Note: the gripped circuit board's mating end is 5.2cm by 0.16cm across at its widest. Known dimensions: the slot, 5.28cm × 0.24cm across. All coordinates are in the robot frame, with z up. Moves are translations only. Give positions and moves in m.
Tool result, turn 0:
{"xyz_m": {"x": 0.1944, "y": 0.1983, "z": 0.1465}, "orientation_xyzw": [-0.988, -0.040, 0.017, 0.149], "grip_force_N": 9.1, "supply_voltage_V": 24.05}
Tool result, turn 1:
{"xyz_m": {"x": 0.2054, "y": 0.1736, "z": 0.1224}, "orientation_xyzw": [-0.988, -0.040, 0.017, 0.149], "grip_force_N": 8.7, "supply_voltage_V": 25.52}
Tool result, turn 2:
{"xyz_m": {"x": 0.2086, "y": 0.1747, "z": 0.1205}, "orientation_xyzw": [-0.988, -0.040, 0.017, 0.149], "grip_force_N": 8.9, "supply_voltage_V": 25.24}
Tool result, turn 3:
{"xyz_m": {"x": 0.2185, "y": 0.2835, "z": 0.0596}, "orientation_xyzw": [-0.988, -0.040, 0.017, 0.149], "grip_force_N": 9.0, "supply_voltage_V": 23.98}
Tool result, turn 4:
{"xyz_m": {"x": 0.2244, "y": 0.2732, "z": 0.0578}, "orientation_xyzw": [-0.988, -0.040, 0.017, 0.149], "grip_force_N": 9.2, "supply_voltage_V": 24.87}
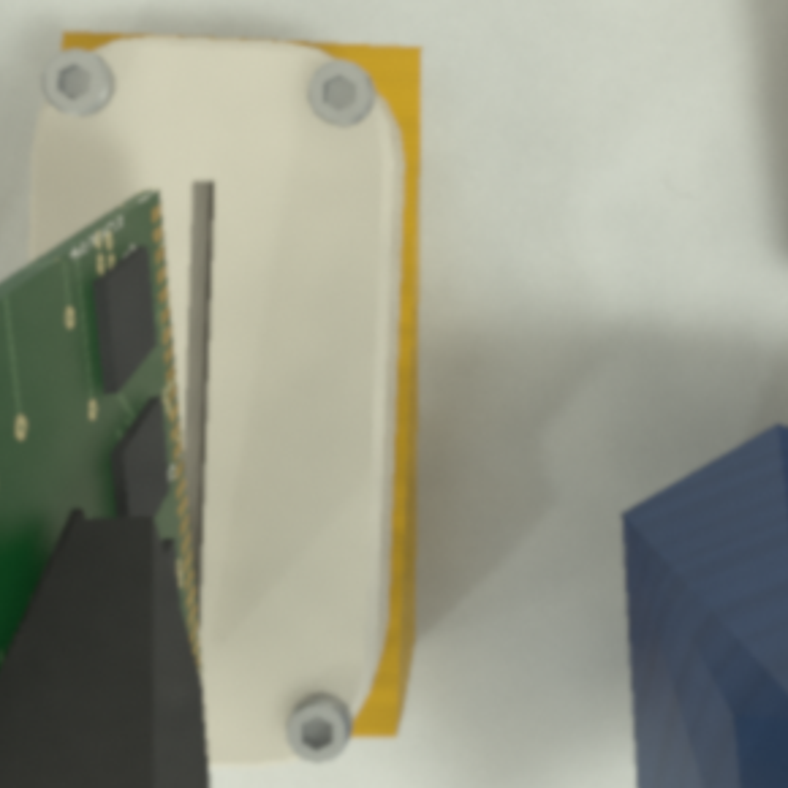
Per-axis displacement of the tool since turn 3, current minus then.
{"x": 0.0059, "y": -0.0103, "z": -0.0018}
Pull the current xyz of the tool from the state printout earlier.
{"x": 0.2244, "y": 0.2732, "z": 0.0578}
